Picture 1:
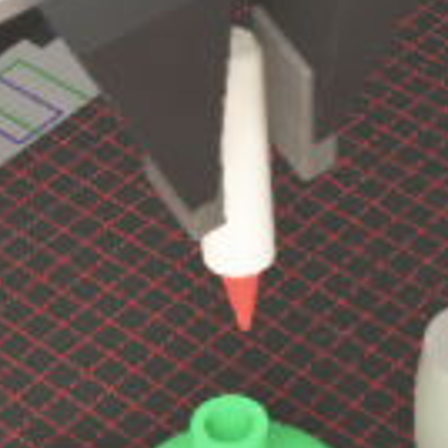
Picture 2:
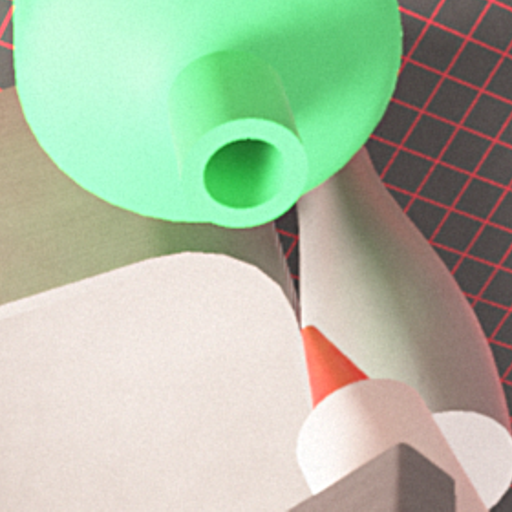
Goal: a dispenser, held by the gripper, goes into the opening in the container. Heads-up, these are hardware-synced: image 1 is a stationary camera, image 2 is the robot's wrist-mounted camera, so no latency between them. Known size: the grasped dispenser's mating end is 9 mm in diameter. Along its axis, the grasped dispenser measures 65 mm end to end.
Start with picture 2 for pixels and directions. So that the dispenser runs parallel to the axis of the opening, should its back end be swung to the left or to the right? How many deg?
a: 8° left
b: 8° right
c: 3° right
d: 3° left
a

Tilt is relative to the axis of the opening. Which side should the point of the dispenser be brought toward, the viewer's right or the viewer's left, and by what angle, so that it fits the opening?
The viewer's right, 8°
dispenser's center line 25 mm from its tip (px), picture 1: (237, 224)
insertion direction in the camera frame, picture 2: [-0.26, -0.48, 0.84]

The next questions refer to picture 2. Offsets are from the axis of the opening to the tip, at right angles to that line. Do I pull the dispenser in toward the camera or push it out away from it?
Pull it in toward the camera, 4.9 mm.

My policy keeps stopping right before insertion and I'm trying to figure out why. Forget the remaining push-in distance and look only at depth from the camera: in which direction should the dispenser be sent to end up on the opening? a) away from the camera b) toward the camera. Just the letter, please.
b
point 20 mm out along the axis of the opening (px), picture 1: (222, 358)
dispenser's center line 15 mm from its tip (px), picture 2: (353, 415)
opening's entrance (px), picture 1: (229, 424)
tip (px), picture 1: (245, 327)
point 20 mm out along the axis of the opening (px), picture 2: (270, 268)
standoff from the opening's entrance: 26.6 mm
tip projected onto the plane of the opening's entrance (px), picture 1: (252, 415)
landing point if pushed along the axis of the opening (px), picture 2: (271, 199)
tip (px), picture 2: (308, 331)

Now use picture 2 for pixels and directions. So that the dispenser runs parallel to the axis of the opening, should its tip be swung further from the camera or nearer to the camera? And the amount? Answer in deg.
0°
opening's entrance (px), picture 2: (245, 173)
